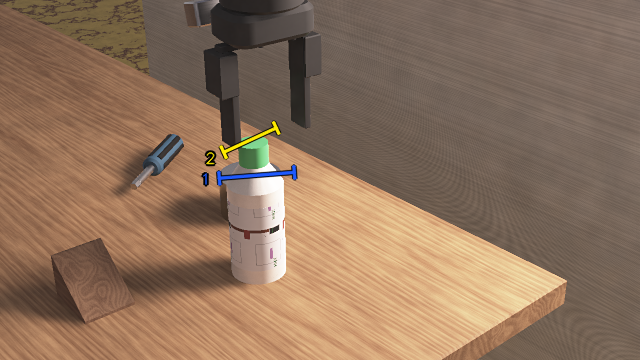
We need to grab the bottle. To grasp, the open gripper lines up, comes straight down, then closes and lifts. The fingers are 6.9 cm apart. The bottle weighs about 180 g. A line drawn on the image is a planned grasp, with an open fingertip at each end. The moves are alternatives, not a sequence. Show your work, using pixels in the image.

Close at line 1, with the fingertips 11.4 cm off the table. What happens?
Open fingertips: [219, 178] and [294, 172]
Way in: clear.
The fingers overlap it by 2.4 cm from their tips.
They meet a corner or a slope.
That's too steep for friction to hold.
Answer: It slips out of the fingers as they lift.

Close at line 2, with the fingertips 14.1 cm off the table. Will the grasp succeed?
Open fingertips: [223, 152] and [276, 127]
Way in: clear.
Between the pads: nothing. They close 0.2 cm short of it.
Answer: No
